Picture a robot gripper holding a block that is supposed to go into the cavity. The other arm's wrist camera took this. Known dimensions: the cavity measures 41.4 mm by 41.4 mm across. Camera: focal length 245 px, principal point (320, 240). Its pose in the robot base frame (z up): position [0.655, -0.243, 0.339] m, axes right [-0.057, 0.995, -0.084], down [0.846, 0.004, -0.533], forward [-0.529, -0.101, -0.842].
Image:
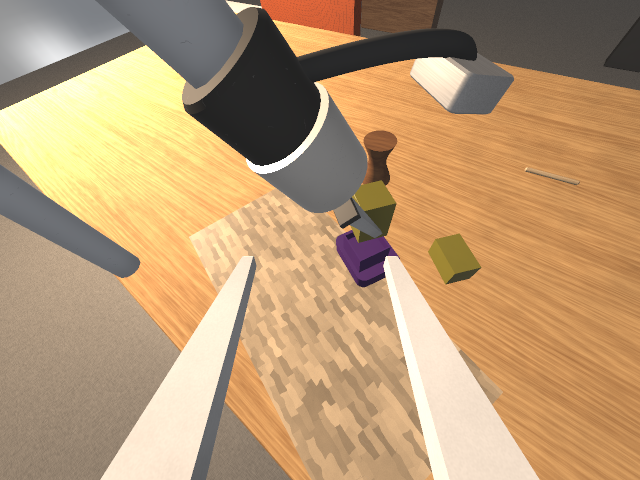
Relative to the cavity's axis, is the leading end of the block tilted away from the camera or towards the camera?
towards
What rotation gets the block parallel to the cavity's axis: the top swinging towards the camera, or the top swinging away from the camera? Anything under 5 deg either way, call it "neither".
neither
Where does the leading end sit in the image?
(366, 227)
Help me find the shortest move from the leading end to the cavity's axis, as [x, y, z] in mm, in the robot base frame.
[-1.1, 2.2, 0.0]
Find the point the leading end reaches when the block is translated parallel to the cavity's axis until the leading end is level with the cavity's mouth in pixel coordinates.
(364, 241)
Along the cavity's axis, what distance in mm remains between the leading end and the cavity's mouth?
32.0 mm
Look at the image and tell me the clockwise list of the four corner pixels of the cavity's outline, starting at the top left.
(345, 235), (371, 223), (388, 246), (360, 259)
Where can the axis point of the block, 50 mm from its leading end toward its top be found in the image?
(372, 198)
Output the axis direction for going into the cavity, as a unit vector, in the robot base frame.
[0.00, 0.00, -1.00]
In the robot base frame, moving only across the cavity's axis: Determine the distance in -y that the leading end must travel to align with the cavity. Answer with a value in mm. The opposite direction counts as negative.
-2.2
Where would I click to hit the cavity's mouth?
(366, 240)
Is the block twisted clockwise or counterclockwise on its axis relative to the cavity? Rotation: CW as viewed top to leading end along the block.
clockwise
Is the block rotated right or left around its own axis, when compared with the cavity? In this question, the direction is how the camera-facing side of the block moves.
left
